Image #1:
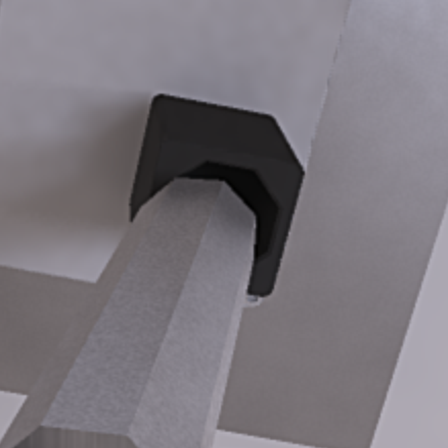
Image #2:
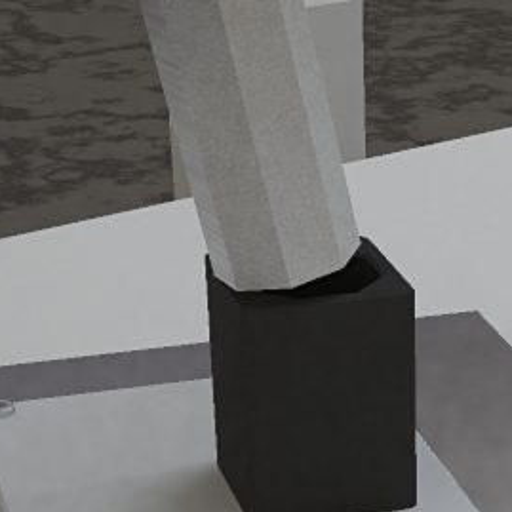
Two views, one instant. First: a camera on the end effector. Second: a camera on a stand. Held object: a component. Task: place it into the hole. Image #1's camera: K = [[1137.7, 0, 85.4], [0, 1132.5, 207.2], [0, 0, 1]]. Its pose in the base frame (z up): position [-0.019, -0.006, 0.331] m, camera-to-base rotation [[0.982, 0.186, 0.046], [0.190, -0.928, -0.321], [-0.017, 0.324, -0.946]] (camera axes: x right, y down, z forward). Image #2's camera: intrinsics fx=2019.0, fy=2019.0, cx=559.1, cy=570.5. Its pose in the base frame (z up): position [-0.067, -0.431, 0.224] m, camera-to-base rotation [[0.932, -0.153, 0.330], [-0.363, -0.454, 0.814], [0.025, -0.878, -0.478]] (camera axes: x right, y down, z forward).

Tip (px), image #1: [196, 234]
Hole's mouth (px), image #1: [217, 220]
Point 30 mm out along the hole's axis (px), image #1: [231, 271]
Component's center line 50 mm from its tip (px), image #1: [164, 316]
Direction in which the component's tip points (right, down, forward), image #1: [0.21, -0.27, 0.94]
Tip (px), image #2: [287, 259]
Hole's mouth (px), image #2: [307, 270]
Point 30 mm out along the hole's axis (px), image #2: [301, 111]
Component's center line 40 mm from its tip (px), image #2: [233, 46]
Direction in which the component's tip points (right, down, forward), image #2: [0.16, 0.84, 0.52]
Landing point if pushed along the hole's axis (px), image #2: [288, 278]
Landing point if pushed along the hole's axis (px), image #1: [195, 228]
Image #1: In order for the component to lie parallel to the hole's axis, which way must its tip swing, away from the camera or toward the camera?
Toward
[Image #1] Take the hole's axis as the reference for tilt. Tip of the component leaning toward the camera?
No
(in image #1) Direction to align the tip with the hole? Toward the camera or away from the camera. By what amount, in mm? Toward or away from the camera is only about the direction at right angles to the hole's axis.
Toward, 1 mm
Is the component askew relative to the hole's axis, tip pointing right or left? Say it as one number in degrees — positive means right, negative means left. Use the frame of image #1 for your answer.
+10
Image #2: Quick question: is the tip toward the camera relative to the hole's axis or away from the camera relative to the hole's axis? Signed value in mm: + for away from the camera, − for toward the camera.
-4
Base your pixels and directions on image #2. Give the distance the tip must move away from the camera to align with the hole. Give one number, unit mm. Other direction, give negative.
+4
